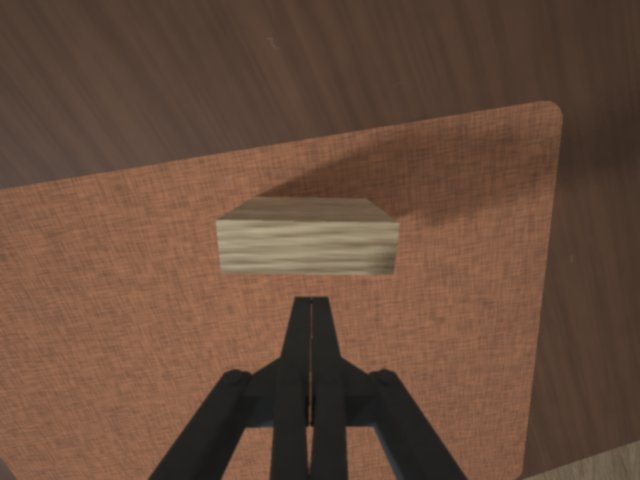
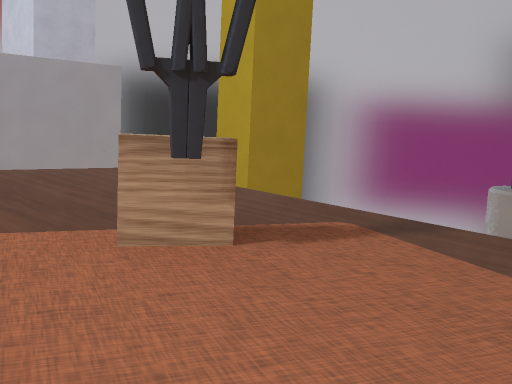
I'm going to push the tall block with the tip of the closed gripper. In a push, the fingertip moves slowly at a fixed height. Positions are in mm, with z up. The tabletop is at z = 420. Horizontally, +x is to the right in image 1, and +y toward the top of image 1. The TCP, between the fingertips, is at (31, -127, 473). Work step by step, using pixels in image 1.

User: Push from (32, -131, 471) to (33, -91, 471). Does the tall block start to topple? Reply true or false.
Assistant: Center of mass: (309, 227)
Path: (315, 312) to (316, 227)
The push is 51 mm up, and the edge of the base is 11 mm past the center of mass.
Tipping takes table friction over about 0.2, and most tables have more.
Answer: true
